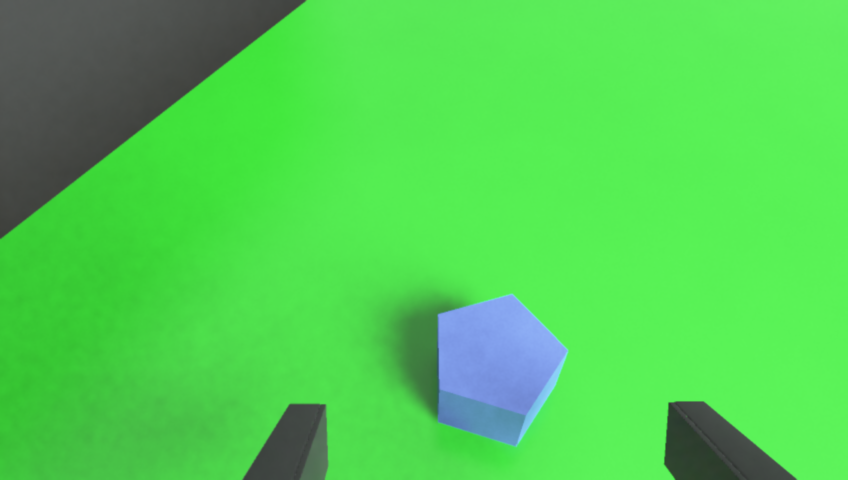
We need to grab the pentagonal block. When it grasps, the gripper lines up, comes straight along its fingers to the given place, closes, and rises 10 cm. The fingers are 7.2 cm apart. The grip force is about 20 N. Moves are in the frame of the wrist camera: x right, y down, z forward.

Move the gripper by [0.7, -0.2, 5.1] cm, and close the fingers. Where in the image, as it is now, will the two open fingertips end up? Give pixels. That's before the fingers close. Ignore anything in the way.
[377, 370] and [618, 369]

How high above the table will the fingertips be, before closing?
1.0 cm

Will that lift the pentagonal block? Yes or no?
Yes

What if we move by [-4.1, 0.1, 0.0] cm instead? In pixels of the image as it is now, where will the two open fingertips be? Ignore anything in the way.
[133, 441] and [471, 439]

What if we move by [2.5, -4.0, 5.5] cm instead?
[438, 243] and [674, 242]

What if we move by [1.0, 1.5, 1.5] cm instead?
[381, 479] and [683, 476]

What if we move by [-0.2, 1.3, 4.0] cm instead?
[344, 433] and [602, 432]
